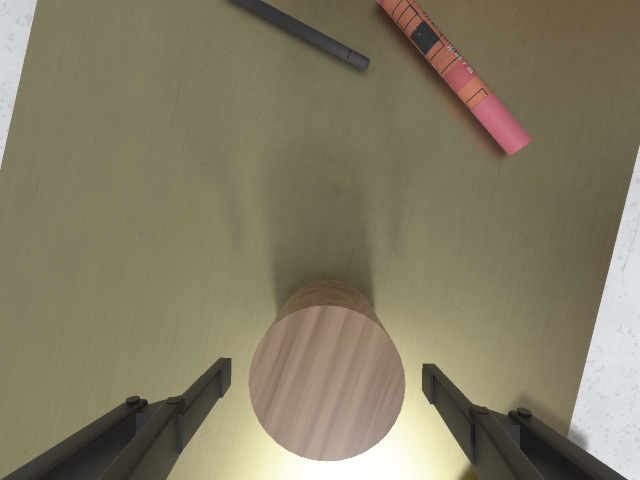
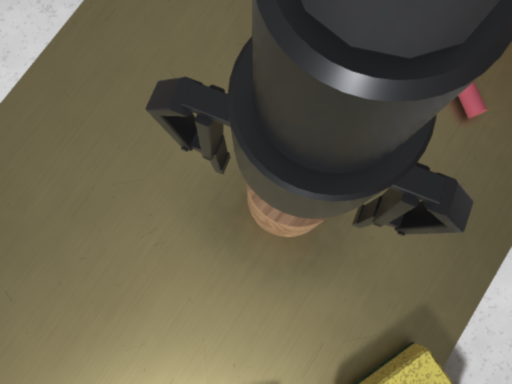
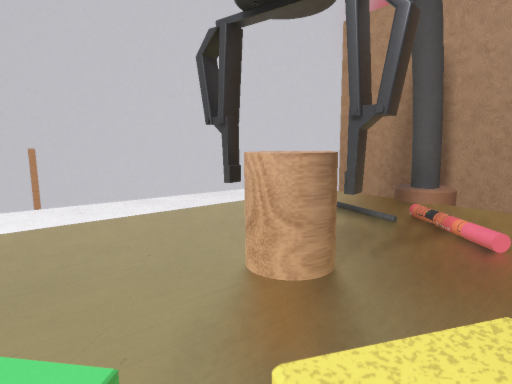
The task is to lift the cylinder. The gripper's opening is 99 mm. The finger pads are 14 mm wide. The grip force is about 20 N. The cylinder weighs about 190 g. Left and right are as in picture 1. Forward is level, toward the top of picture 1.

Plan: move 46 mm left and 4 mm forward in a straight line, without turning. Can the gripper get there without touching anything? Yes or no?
No
